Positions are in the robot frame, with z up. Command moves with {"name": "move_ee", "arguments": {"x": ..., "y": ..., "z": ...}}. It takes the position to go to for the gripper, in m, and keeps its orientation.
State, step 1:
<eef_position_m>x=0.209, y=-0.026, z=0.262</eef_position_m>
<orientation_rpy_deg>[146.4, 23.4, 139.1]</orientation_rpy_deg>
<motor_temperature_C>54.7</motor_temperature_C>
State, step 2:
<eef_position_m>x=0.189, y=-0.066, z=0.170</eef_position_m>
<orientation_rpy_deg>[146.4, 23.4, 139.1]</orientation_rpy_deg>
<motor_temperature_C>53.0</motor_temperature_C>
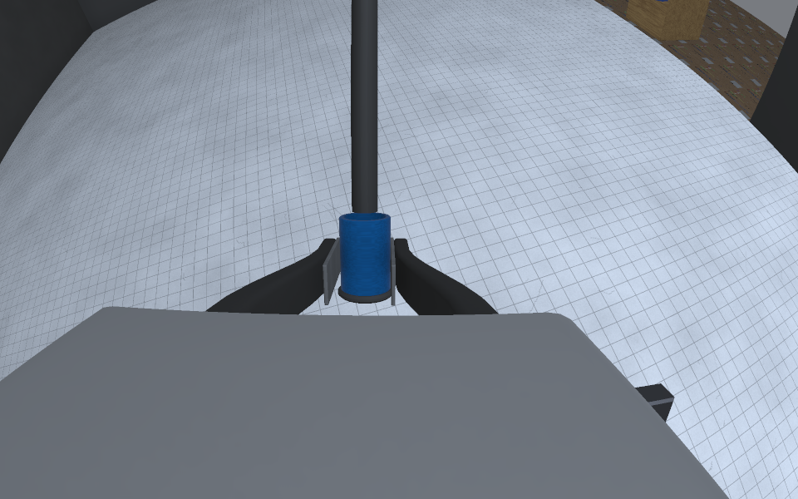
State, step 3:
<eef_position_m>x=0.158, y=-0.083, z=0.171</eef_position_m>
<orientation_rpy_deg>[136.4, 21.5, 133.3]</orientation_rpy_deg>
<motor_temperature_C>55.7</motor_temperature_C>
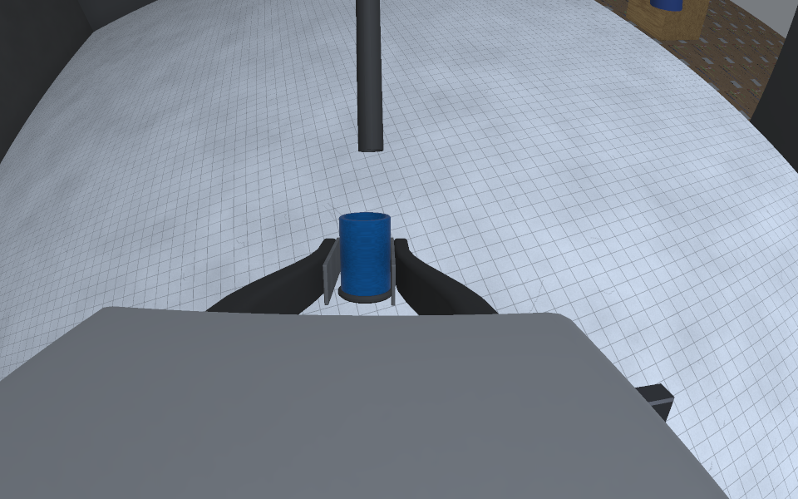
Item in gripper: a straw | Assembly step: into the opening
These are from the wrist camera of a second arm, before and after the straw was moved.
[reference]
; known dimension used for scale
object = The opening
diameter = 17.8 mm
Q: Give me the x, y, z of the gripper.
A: x=0.158, y=-0.083, z=0.171
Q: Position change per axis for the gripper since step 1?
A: x=-0.051, y=-0.057, z=-0.091
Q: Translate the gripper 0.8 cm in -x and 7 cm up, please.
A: {"name": "move_ee", "arguments": {"x": 0.150, "y": -0.083, "z": 0.241}}
